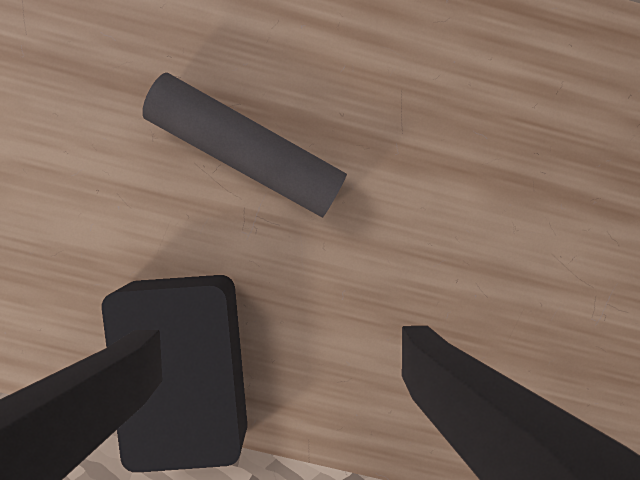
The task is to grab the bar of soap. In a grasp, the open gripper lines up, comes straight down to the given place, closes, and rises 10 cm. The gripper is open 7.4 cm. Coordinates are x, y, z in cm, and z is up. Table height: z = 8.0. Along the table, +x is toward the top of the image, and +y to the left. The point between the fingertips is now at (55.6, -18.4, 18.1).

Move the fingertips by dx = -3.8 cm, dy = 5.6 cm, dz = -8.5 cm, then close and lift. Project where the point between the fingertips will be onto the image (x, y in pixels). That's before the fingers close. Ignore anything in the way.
(178, 367)

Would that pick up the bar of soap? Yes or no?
Yes

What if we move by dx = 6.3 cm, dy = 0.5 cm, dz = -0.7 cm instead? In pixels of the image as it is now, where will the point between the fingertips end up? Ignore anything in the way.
(265, 146)

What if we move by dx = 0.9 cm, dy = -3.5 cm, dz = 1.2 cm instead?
(402, 336)
